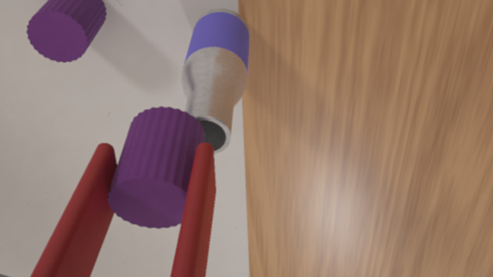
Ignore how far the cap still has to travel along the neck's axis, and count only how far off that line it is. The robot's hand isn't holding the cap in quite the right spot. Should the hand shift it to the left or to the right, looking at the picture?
It should shift it to the right.

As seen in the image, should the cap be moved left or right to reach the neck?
Right

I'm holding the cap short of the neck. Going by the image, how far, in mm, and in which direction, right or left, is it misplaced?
12 mm, left

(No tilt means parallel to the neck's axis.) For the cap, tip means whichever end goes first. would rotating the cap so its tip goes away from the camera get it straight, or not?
yes

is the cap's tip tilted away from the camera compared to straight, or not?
no

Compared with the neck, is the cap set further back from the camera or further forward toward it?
Further forward

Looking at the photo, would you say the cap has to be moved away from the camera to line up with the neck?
Yes

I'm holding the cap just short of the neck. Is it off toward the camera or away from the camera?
It's off toward the camera.
